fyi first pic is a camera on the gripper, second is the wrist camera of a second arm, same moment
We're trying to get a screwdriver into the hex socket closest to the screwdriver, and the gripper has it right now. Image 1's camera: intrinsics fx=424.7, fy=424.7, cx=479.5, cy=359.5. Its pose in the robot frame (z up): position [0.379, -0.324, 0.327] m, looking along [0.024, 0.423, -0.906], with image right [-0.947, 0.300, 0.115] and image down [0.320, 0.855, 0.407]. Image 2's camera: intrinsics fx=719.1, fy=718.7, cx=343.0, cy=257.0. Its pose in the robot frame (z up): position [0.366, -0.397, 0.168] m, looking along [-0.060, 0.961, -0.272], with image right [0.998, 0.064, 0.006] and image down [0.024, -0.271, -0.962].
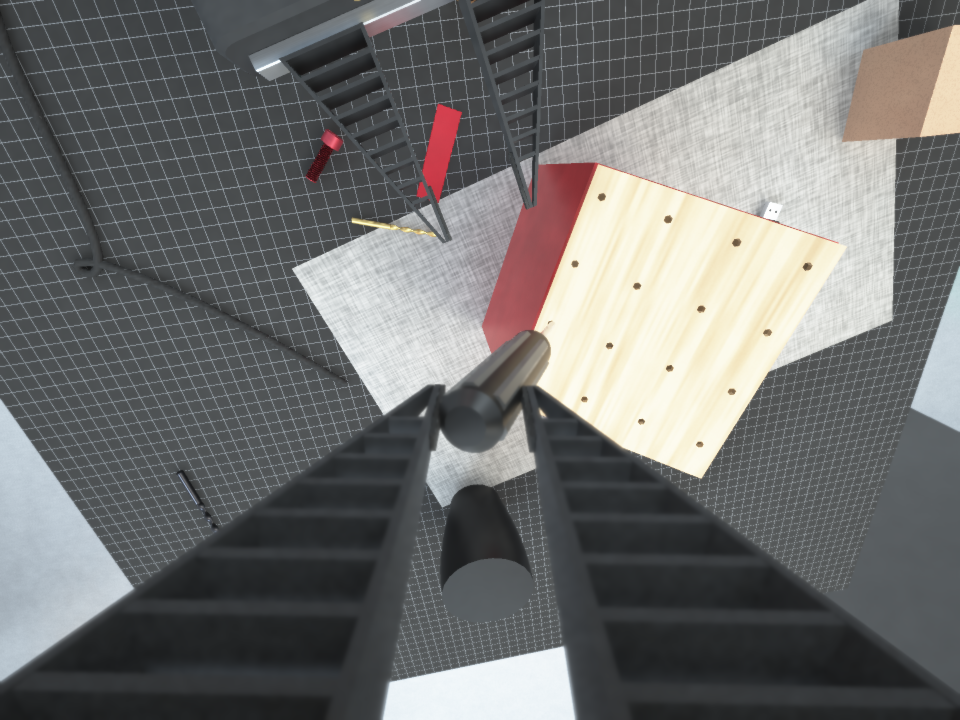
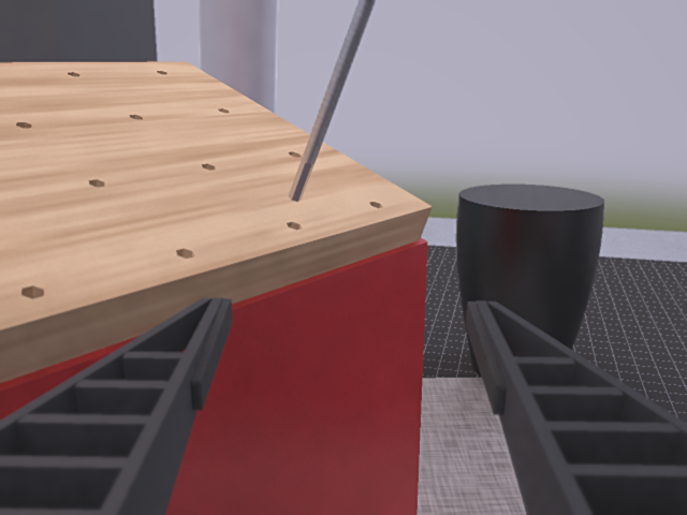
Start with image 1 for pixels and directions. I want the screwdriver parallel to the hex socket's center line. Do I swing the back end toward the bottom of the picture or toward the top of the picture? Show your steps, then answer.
Tip at (552, 324)
50 mm back along its center line: (532, 347)
If it were straight, that would be at (544, 353)
The difference has a component of 5.1 px toward the top of the picture
At about 2.54 px/mm, that's 5.1 / 2.54 = 2.0 mm
Its back end leans asin(2.0 / 50) = 2° that way, so its tip points toward the bottom of the picture
=> Down
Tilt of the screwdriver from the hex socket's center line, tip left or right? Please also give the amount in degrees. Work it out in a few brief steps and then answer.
Tip at (552, 324)
50 mm back along its center line: (532, 347)
If it were straight, that would be at (544, 353)
The difference has a component of 12.5 px left
At about 2.66 px/mm, that's 12.5 / 2.66 = 4.7 mm
Its back end leans asin(4.7 / 50) = 5° that way, so its tip points right
=> Right, 5°
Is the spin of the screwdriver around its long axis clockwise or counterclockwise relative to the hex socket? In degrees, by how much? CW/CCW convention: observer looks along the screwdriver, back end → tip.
Can't tell exactly from this view: probably between 12° counterclockwise and 48° counterclockwise. I'd look again from closer, or from another side.
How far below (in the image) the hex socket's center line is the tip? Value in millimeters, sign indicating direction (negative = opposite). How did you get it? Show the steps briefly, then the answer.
Tip at (552, 324), hex socket at (550, 324)
Gap along the axis ≈ 7.0 mm
Pushed straight in, it lands at (553, 321)
Its miss has a component of 3.1 px toward the top of the picture
Scale that way ≈ 1.95 px/mm
Offset = 3.1 / 1.95 = 1.6 mm
=> -1.6
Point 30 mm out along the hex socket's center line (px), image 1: (546, 339)
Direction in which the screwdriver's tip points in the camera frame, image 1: [0.31, -0.25, 0.92]
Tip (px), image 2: (294, 198)
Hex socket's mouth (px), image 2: (294, 225)
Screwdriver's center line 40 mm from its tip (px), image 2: (357, 28)
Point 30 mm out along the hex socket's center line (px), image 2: (328, 102)
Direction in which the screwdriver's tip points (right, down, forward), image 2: [-0.34, 0.79, 0.52]
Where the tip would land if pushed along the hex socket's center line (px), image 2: (286, 225)
